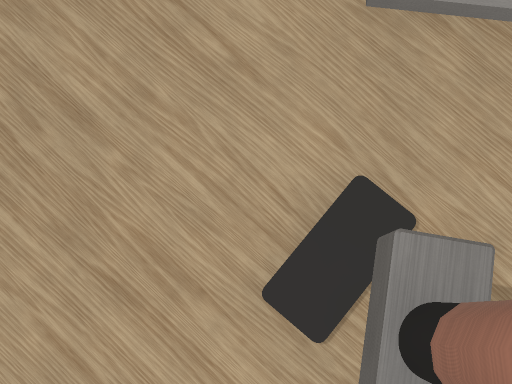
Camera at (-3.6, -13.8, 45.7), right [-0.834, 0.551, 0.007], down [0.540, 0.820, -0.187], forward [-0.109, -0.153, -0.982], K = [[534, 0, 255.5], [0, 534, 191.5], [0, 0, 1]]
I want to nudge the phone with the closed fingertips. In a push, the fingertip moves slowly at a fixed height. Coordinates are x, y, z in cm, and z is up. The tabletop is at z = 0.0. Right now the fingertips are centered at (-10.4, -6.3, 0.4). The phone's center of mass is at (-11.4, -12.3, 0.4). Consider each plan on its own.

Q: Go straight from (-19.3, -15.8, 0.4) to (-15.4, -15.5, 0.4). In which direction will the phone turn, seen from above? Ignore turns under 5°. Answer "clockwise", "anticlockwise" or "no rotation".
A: anticlockwise

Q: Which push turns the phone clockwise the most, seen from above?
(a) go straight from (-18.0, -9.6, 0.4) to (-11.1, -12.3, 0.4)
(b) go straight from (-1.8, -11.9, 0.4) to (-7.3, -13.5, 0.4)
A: (b)

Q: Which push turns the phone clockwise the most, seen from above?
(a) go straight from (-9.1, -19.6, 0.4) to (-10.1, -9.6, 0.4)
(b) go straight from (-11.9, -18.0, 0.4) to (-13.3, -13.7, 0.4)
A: (b)

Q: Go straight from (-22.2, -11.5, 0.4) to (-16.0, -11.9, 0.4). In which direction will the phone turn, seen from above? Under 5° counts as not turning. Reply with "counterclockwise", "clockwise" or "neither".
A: neither

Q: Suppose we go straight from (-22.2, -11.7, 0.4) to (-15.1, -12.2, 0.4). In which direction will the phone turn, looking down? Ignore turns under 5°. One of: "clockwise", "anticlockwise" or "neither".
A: neither

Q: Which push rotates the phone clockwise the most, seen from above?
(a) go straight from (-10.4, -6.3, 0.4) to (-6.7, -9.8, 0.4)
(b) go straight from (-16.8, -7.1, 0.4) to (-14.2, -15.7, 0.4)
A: (a)
